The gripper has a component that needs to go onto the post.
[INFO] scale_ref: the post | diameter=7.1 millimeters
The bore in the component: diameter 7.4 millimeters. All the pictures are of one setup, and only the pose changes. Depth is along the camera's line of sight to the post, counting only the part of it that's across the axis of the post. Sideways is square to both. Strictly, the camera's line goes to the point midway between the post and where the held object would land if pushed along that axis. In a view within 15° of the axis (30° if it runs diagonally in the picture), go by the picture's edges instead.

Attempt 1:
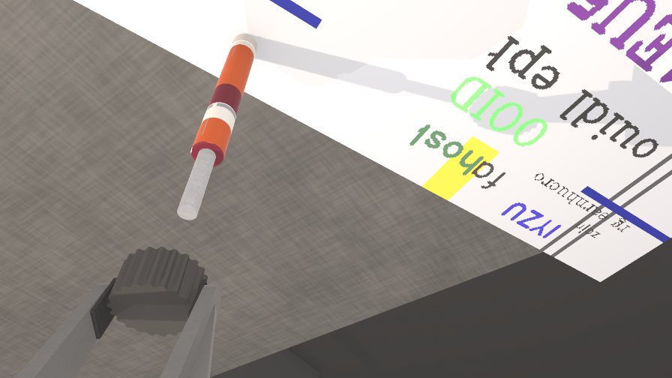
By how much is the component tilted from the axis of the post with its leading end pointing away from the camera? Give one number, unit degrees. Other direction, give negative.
0
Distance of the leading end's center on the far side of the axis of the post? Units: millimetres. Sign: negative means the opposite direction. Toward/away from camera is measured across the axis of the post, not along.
0.0
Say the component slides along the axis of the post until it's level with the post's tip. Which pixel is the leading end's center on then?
(187, 213)
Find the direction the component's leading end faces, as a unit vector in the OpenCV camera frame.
[0.02, -0.66, 0.75]

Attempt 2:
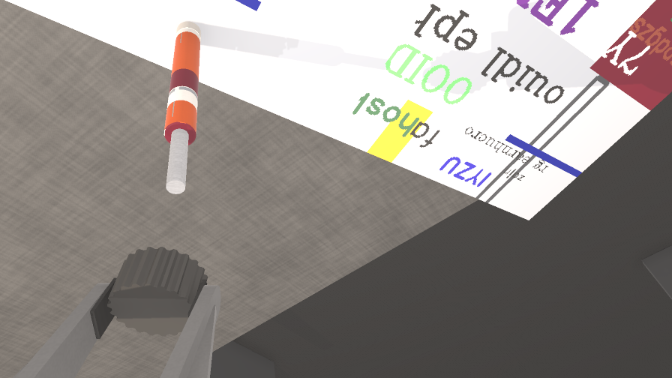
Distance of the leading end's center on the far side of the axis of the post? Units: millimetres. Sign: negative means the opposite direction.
-2.6
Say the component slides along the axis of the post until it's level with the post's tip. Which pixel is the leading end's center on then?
(174, 181)
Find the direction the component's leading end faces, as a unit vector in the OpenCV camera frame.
[0.02, -0.66, 0.75]

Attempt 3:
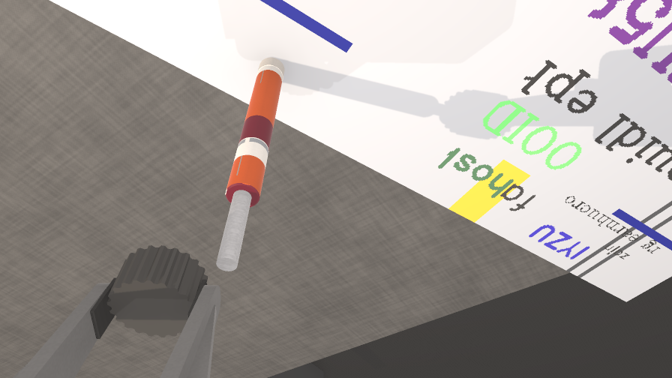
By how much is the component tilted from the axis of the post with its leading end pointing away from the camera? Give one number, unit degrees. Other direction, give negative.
+4
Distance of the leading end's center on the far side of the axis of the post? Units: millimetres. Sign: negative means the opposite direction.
-0.2
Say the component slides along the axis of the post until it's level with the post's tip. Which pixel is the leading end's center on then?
(174, 251)
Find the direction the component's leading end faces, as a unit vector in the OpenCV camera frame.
[0.02, -0.61, 0.79]

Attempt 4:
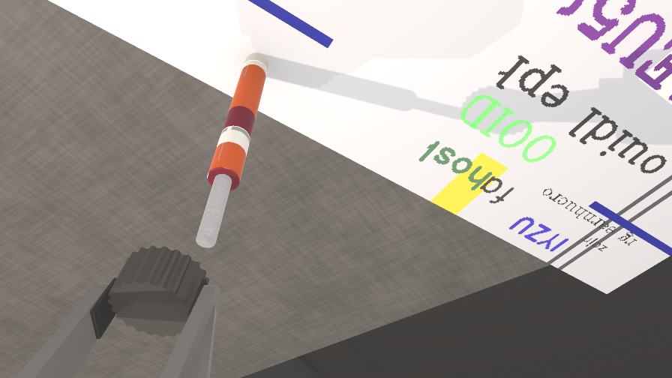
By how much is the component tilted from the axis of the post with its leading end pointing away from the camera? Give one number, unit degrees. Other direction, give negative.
0
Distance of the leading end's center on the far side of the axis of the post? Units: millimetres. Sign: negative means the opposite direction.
-5.8
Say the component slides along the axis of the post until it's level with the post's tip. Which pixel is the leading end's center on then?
(185, 224)
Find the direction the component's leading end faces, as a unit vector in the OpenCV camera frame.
[0.10, -0.63, 0.77]
